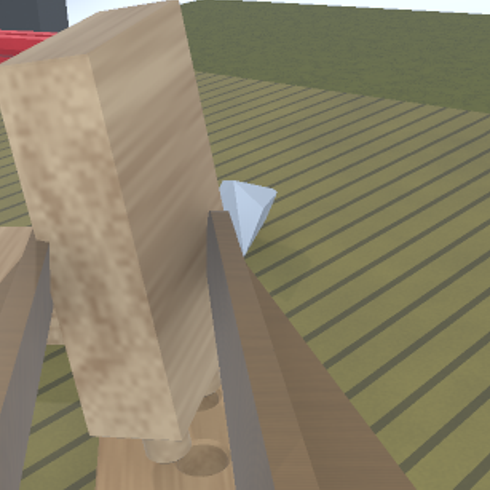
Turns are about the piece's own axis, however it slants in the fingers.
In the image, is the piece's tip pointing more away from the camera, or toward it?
away

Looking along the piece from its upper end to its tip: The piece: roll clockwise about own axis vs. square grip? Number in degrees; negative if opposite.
21

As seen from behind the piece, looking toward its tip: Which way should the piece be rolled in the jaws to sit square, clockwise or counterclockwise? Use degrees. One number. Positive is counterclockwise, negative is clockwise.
21

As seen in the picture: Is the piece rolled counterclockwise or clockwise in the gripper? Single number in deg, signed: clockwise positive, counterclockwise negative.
21

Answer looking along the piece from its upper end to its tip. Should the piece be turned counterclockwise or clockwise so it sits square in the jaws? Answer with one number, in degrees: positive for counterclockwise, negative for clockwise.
21
